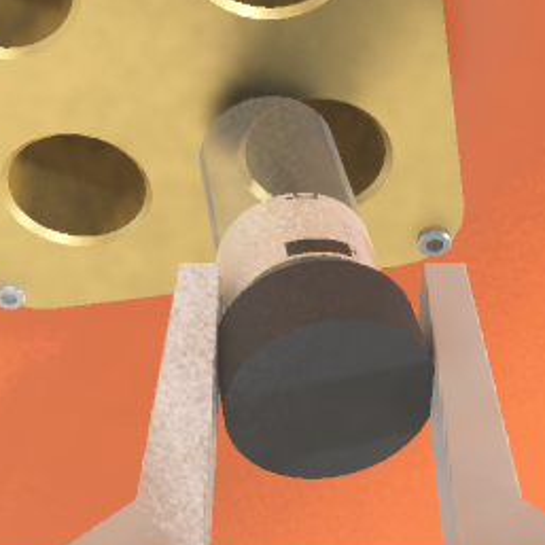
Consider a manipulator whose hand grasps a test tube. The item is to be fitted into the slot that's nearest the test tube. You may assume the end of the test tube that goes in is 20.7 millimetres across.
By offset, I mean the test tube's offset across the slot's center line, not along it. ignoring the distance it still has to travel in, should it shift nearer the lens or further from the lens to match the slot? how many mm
further from the lens, 4.1 mm
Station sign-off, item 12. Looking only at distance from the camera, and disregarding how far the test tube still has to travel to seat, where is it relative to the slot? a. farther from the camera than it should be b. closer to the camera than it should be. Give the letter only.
b
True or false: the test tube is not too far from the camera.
True
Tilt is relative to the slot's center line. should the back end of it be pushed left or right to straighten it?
left
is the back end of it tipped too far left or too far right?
right
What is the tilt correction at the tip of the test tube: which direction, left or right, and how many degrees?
Right, 9°
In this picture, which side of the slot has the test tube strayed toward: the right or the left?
It has strayed toward the left.
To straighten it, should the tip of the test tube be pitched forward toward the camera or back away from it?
The tip should be pitched forward toward the camera.
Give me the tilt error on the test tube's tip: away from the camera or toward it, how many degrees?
Away from the camera, 8°
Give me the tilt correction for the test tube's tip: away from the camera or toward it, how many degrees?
Toward the camera, 8°
